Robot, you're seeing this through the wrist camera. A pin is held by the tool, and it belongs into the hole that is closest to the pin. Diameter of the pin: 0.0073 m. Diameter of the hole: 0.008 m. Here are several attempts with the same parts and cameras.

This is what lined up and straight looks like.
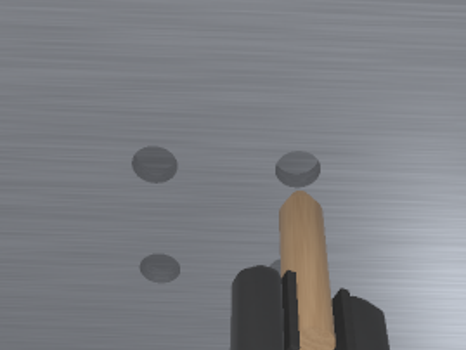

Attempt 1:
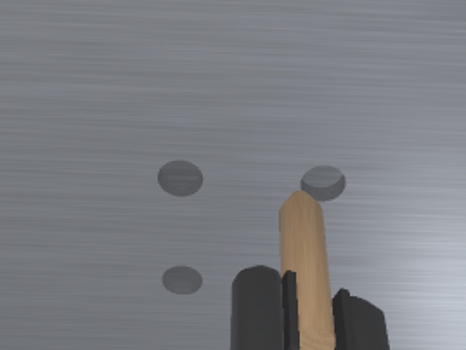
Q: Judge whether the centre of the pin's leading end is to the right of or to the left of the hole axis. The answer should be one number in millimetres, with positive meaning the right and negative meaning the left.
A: -4.2
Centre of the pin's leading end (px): (299, 197)
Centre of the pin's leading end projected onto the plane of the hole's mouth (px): (298, 174)
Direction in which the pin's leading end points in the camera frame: [0.01, -0.69, 0.73]

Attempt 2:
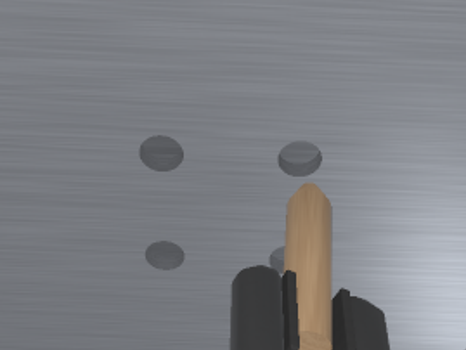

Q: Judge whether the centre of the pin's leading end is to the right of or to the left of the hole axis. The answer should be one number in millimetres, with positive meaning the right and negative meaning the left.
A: 1.3
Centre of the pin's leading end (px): (309, 189)
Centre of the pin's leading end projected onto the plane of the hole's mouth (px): (305, 144)
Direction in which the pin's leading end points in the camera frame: [0.07, -0.74, 0.67]

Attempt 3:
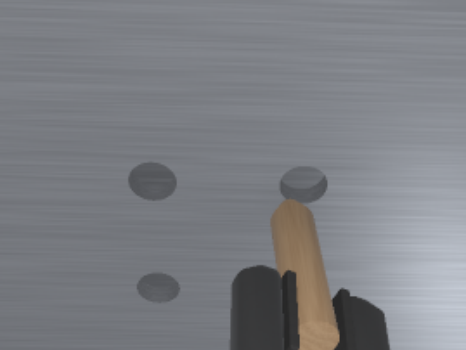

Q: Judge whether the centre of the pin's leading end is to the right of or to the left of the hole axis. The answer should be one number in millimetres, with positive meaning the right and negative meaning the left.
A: -2.6
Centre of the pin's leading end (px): (289, 206)
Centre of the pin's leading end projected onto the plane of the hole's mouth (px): (289, 205)
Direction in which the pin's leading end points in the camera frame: [-0.06, -0.63, 0.78]

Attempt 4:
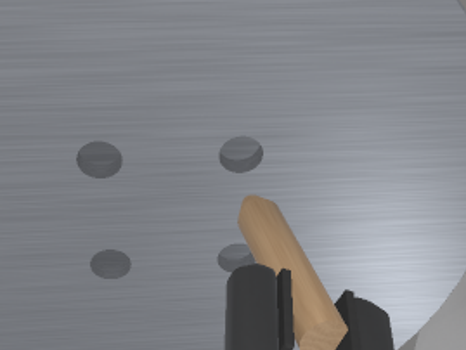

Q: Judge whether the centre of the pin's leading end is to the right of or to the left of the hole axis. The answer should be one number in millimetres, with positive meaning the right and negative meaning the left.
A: 0.1
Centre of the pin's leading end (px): (250, 202)
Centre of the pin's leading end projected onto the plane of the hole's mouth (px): (241, 155)
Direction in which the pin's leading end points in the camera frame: [-0.30, -0.64, 0.71]

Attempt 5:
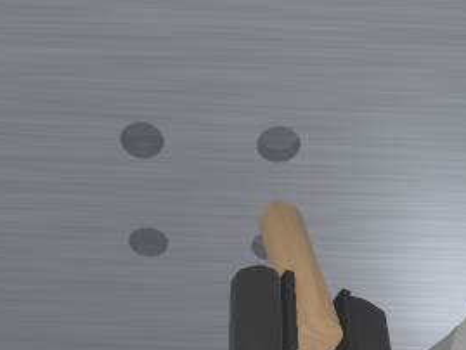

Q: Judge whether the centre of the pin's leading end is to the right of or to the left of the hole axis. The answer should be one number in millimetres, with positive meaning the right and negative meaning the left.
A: -0.8
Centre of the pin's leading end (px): (276, 207)
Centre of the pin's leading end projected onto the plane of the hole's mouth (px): (274, 149)
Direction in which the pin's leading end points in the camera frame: [-0.14, -0.61, 0.78]

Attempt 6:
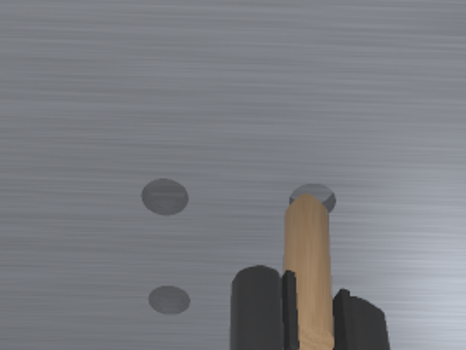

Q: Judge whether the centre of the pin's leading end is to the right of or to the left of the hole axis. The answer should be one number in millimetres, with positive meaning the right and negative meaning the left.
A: -1.0
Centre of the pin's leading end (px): (306, 200)
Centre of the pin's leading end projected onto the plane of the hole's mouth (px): (306, 197)
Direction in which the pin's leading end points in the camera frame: [0.05, -0.67, 0.74]

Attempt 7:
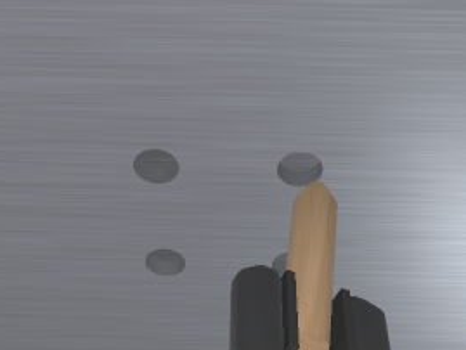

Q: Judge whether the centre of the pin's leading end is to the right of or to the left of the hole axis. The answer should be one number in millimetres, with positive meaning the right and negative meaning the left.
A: 2.7
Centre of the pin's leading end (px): (316, 187)
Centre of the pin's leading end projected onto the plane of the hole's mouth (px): (315, 160)
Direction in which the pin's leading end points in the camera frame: [0.12, -0.75, 0.65]
